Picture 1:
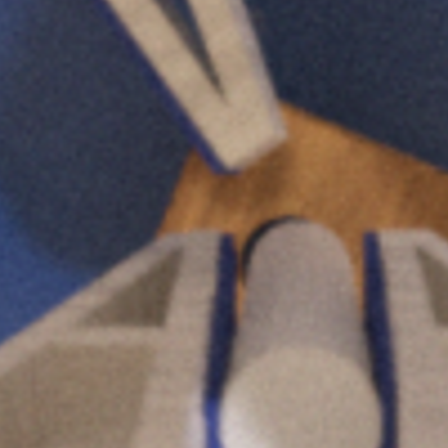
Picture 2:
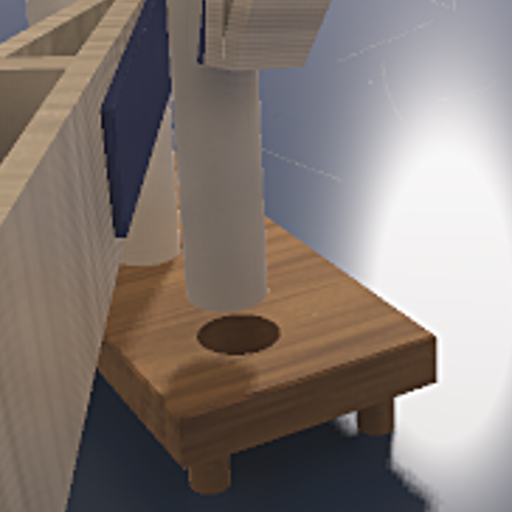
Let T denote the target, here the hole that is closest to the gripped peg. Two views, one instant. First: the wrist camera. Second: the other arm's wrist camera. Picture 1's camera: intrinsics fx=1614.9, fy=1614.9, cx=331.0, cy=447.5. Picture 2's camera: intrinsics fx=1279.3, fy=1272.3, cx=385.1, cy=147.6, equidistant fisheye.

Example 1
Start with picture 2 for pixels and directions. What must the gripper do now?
Shift the gripped peg 1.1 mm right and 0.5 mm towards the camera. Then slide it straight in.
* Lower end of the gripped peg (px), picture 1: (300, 271)
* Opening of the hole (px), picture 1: (288, 266)
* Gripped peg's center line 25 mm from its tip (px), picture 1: (300, 319)
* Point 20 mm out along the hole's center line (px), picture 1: (287, 301)
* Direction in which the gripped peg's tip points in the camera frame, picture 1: [-0.02, -0.26, 0.96]
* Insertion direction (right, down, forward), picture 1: [-0.02, -0.26, 0.96]
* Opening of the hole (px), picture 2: (238, 334)
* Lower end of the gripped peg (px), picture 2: (227, 292)
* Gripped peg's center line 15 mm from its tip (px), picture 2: (220, 178)
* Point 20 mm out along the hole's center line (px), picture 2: (229, 183)
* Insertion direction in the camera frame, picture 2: [0.01, 0.93, 0.36]
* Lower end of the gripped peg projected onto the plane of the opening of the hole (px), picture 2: (229, 332)
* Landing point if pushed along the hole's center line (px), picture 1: (300, 263)
